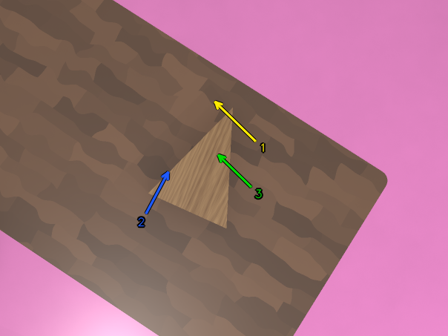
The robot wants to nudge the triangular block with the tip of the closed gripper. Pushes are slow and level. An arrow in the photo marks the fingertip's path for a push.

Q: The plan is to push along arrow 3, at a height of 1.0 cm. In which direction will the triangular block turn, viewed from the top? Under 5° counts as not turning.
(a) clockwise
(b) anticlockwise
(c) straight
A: b
